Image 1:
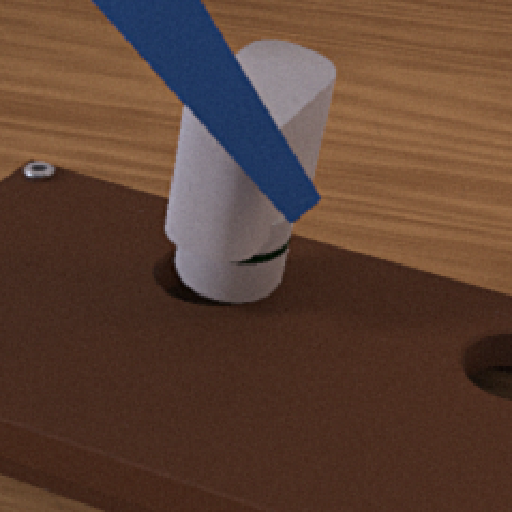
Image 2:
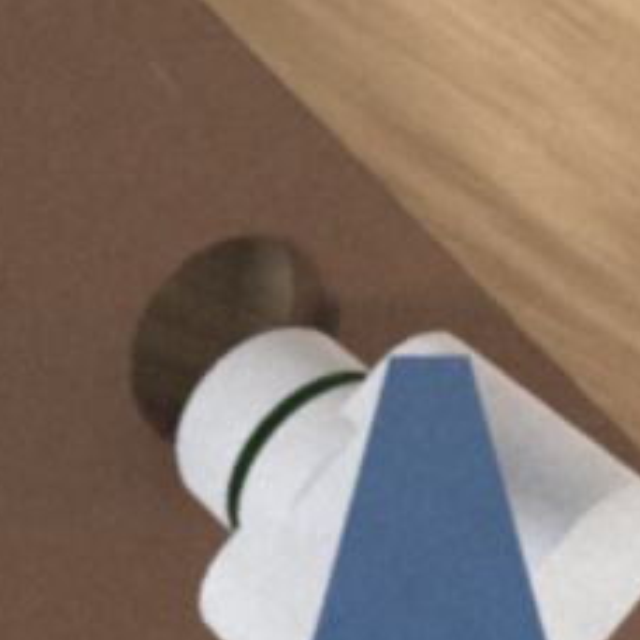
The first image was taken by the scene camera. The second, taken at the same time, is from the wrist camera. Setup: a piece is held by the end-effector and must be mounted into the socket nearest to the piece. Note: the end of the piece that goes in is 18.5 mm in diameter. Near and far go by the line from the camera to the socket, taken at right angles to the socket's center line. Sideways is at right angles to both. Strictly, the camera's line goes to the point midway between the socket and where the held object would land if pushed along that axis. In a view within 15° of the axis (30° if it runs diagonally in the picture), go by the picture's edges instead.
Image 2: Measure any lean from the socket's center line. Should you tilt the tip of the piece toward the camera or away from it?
away
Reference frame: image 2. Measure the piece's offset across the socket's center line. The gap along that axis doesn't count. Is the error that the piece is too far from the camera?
Yes
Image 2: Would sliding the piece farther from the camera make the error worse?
Yes
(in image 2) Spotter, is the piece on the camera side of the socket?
No
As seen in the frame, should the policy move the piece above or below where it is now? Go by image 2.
Above
